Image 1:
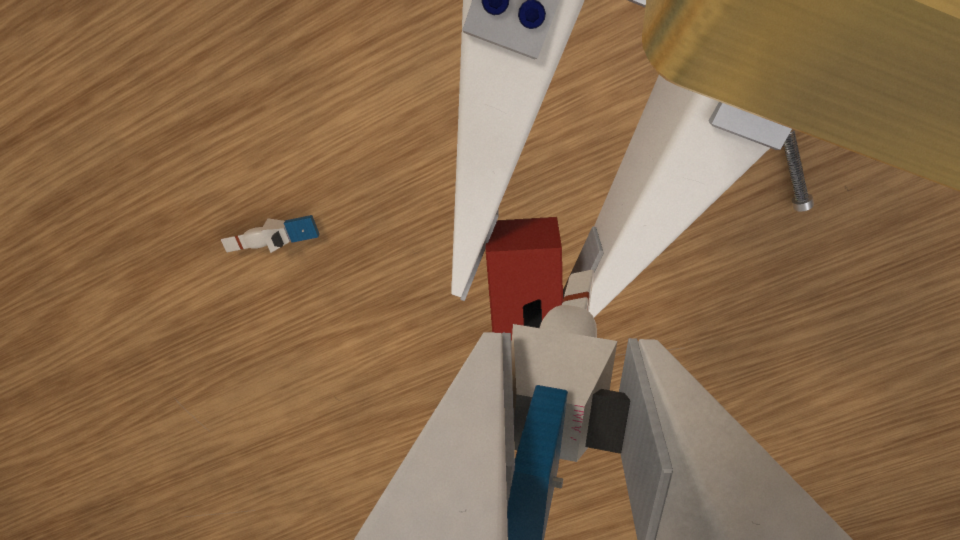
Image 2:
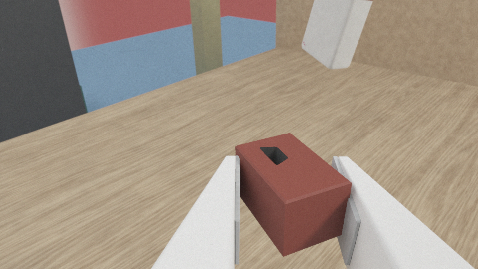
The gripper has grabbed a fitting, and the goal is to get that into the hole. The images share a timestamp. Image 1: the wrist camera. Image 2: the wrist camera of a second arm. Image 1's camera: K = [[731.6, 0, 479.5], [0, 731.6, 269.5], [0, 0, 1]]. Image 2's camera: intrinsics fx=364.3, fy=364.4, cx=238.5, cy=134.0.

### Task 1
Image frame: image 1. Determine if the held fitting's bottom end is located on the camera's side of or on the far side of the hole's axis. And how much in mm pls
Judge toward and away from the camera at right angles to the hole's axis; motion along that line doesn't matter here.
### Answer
Camera's side, 31.3 mm

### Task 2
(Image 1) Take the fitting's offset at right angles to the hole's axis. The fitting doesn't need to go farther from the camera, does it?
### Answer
Yes, it does.

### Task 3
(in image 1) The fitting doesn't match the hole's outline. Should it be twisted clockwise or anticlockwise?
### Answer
anticlockwise

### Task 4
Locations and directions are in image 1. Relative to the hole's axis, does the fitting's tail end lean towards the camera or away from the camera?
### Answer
Towards

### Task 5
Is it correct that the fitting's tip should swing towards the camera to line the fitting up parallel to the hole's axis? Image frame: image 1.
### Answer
Yes

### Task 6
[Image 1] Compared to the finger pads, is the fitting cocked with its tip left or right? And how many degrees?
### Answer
Right, 12°

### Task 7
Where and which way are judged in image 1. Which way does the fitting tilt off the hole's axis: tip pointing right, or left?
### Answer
Right

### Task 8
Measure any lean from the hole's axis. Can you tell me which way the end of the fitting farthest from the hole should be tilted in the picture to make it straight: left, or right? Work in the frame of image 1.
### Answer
Right

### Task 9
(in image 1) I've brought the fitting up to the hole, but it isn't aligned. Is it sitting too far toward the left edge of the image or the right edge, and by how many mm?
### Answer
The right edge, 11.4 mm

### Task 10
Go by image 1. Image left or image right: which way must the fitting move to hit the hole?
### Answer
Image left
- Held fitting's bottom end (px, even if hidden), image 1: (579,290)
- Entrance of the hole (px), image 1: (532,315)
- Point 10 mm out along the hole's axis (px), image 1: (534,338)
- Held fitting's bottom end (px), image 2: (326,58)
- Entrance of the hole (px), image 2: (274,154)
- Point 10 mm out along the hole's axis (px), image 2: (275,123)
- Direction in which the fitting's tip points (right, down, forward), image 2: [-0.20, 0.86, 0.48]
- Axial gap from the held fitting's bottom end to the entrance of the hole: 37.6 mm
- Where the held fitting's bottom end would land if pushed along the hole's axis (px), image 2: (310,236)
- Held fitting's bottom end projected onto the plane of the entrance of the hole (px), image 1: (564,206)

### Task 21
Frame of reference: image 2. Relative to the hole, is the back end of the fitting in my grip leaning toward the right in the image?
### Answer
Yes

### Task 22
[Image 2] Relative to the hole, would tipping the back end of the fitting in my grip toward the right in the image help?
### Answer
No
